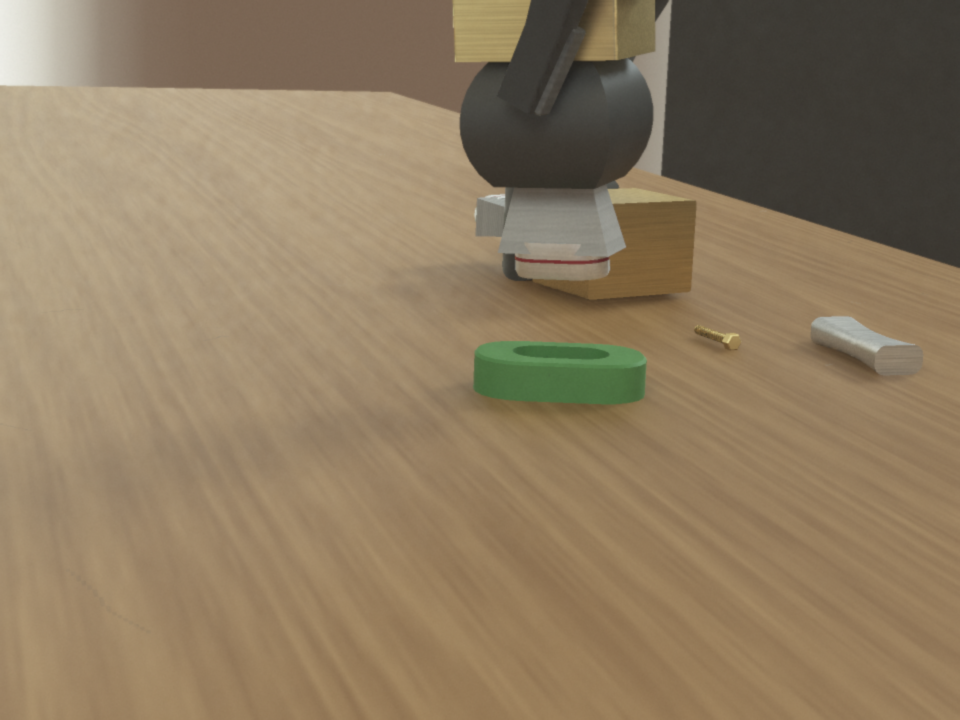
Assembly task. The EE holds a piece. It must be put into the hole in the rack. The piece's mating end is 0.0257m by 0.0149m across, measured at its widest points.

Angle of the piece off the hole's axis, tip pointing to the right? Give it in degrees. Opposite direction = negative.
4
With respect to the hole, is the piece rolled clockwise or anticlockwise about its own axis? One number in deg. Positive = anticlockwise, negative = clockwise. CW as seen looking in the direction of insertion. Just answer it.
-22
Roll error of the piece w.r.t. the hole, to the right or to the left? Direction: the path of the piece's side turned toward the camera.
left
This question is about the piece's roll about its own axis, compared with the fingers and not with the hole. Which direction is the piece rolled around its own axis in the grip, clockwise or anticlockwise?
anticlockwise
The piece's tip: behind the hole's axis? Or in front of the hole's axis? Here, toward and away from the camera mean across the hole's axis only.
behind
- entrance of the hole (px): (561, 352)
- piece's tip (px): (562, 274)
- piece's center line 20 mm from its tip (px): (560, 200)
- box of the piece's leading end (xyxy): [518, 269, 607, 280]
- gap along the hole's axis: 20 mm
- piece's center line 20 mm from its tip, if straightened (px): (566, 200)
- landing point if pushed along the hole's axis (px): (559, 348)
